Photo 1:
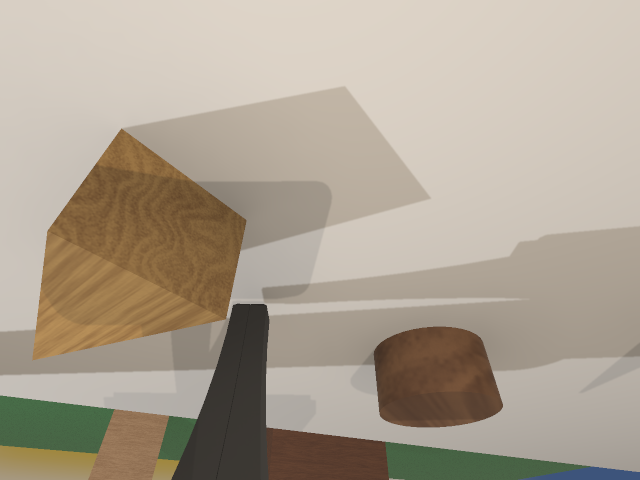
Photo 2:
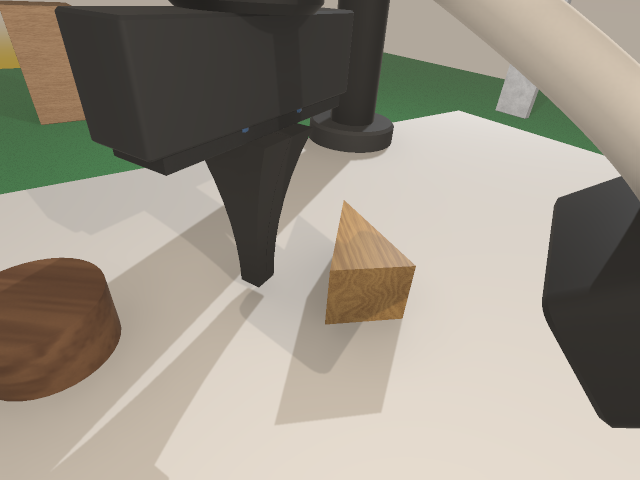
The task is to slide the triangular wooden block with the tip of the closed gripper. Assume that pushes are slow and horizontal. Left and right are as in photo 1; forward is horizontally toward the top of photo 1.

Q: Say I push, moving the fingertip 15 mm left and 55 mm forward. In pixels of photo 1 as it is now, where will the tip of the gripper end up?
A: [165, 203]

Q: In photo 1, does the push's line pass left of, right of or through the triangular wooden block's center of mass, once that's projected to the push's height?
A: Right of it

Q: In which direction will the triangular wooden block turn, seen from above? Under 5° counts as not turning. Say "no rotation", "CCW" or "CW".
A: CCW

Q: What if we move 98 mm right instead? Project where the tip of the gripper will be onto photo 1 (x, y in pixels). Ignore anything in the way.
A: [508, 312]

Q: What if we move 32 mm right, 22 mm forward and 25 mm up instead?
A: [341, 346]

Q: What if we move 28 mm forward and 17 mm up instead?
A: [230, 312]
